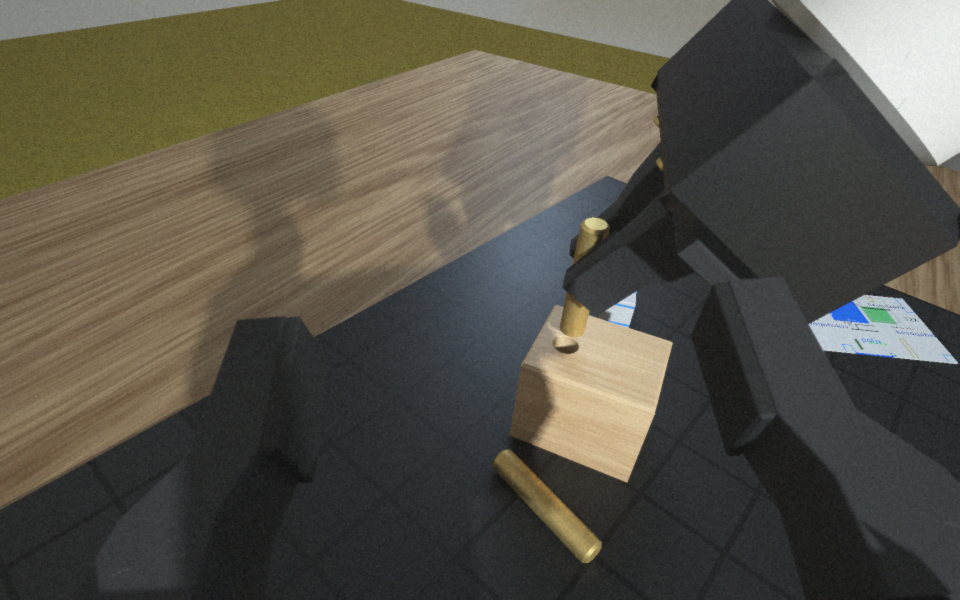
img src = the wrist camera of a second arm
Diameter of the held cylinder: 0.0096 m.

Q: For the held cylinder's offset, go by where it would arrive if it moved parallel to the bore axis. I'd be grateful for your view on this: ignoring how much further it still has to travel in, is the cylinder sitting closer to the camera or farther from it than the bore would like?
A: farther

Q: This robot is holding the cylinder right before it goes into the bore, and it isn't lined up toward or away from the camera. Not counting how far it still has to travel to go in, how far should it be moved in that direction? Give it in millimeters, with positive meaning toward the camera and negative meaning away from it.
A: +3 mm

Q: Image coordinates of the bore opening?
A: (565,344)

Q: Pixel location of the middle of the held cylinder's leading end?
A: (571,330)

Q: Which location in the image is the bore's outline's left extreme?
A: (553,341)

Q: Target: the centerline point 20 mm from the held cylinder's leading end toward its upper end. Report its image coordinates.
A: (580,290)

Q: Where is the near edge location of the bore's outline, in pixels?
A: (563,352)

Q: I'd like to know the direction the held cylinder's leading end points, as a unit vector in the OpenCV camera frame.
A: [-0.06, 0.76, 0.65]

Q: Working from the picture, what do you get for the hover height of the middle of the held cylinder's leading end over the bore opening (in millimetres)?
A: 5

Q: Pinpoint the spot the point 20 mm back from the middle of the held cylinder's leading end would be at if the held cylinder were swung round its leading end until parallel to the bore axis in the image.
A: (581,289)

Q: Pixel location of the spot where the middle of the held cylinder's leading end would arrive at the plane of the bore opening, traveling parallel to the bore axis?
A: (569,339)
